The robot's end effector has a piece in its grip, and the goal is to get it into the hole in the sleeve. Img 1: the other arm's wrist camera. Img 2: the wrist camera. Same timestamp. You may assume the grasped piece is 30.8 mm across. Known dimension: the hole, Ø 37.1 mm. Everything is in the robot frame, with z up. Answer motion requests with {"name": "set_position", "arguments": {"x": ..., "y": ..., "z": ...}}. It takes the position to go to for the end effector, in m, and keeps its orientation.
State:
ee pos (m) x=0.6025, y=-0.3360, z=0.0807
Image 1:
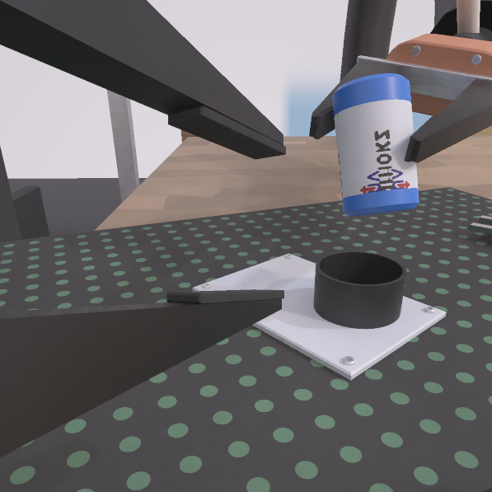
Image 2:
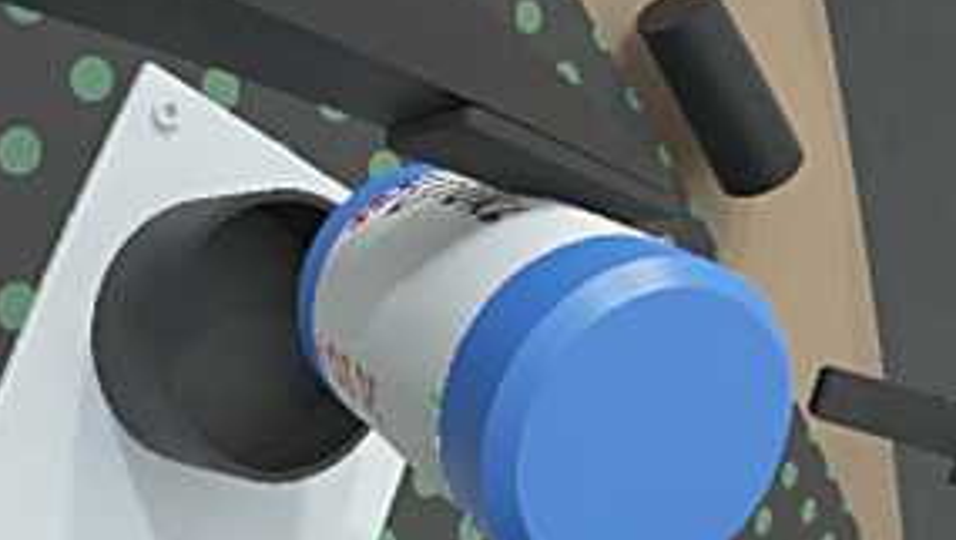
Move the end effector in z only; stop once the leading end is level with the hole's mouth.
{"name": "set_position", "arguments": {"x": 0.6025, "y": -0.3360, "z": 0.0543}}
